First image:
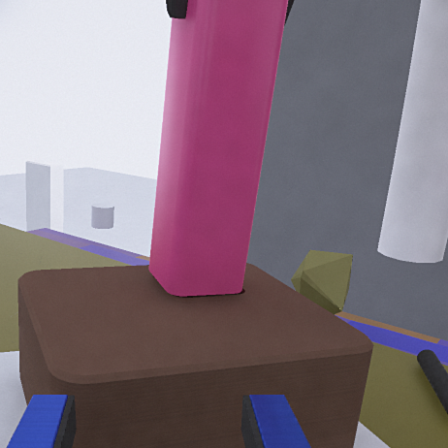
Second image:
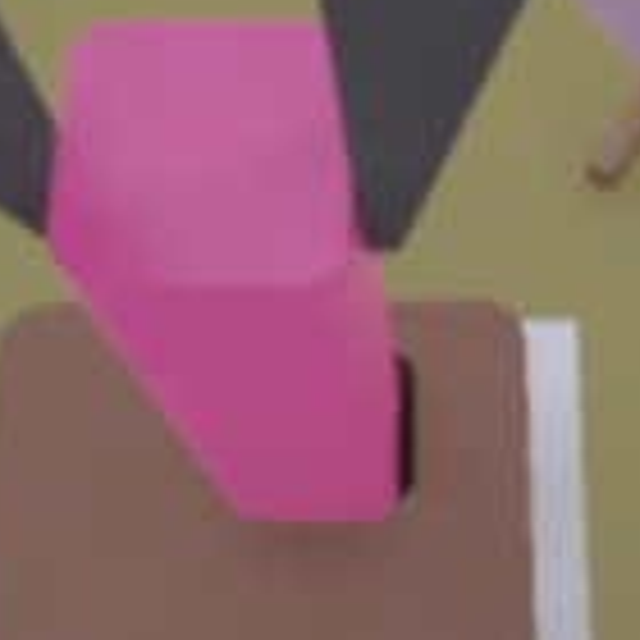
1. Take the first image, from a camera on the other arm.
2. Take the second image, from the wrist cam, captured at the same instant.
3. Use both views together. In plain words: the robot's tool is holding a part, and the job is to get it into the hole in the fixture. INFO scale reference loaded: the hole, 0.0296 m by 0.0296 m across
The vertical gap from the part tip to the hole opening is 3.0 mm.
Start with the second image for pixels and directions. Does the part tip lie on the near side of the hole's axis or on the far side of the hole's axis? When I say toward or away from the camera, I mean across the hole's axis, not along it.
near side
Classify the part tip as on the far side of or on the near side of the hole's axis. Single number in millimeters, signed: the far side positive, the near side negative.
-3
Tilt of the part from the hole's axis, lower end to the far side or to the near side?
far side
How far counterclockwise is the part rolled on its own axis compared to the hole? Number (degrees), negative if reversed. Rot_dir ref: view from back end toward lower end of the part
0
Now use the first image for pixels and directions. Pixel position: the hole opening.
(197, 282)
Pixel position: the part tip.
(194, 279)
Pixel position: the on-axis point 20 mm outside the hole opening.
(202, 232)
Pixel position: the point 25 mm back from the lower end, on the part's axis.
(202, 214)
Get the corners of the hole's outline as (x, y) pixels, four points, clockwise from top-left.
(149, 272), (216, 269), (250, 293), (175, 298)
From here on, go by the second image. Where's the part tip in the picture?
(315, 441)
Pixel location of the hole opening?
(336, 425)
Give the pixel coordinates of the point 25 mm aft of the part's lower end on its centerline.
(298, 398)
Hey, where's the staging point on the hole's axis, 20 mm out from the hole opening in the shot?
(324, 384)
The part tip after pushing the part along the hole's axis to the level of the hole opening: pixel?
(317, 446)
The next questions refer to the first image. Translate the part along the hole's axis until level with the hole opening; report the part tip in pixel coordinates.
(193, 286)
